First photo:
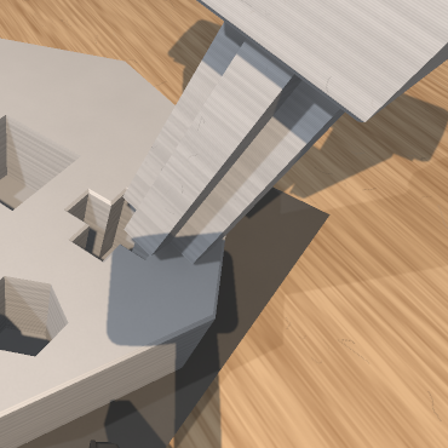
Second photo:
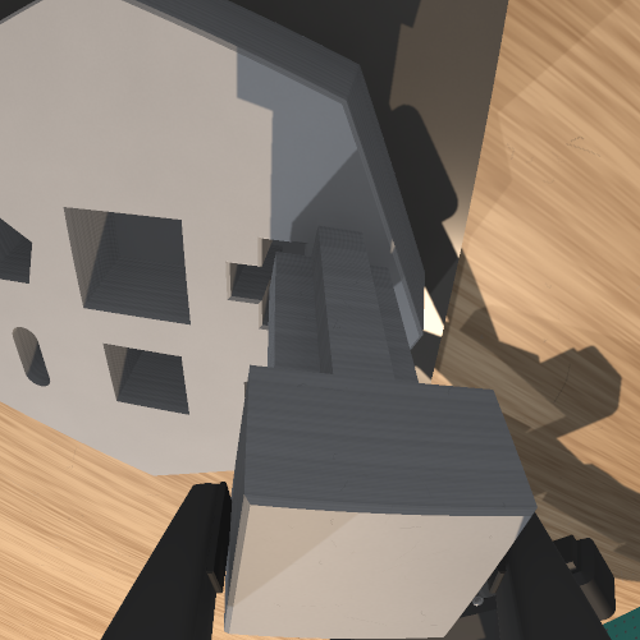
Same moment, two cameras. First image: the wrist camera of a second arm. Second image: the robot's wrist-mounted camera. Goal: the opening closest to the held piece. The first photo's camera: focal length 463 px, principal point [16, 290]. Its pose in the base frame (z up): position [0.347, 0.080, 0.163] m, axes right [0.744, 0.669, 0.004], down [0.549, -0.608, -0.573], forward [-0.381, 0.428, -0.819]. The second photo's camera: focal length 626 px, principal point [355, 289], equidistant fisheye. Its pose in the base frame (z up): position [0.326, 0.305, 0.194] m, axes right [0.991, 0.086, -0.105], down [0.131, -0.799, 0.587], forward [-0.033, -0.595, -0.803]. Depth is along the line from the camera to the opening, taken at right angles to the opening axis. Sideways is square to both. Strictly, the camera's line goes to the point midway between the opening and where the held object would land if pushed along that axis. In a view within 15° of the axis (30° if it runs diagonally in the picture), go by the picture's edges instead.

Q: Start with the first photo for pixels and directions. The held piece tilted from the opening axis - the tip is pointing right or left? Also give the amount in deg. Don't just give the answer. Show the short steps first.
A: Tip at [167, 221]
50 mm back along its center line: [259, 100]
If it were straight, that would be at [220, 86]
The difference has a component of 42.1 px right
At about 4.11 px/mm, that's 42.1 / 4.11 = 10.2 mm
Its rear end leans asin(10.2 / 50) = 12° that way, so its tip points left
Answer: Left, 12 degrees

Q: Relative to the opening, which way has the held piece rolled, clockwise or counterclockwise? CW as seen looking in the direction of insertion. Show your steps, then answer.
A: Across its tip, its midline runs from [134, 189] to [203, 255]
Matched to the opening, that would run from [130, 192] to [206, 252]
So it's rolled about 8° clockwise
Answer: Clockwise

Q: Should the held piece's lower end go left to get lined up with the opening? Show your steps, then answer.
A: Tip at [167, 221], opening at [115, 222]
Gap along the axis ≈ 3.7 mm
Pushed straight in, it lands at [165, 229]
Its miss has a component of 48.8 px right
Scale that way ≈ 2.88 px/mm
Offset = 48.8 / 2.88 = 16.9 mm
Answer: Yes

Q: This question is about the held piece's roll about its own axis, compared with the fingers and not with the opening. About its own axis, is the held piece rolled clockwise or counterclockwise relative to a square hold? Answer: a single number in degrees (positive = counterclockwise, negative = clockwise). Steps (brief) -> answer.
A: Across its tip, its midline runs from [134, 189] to [203, 255]
Square in the fingers, that would run from [128, 194] to [208, 249]
So it's rolled about 13° clockwise
Answer: -13

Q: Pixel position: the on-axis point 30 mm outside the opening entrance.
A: [133, 153]

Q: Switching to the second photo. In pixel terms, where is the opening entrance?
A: [281, 288]

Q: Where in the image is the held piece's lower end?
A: [328, 277]

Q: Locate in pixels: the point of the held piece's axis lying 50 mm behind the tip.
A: [342, 394]

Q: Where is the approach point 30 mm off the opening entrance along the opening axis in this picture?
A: [260, 352]

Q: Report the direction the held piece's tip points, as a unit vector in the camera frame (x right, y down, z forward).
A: [-0.10, -0.55, 0.83]

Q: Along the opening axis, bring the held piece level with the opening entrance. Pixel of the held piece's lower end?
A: [330, 270]

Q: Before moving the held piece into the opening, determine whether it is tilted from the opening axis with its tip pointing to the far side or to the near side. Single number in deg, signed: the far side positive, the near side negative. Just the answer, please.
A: 6

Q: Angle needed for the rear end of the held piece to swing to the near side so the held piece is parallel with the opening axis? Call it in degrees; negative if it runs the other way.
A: -6
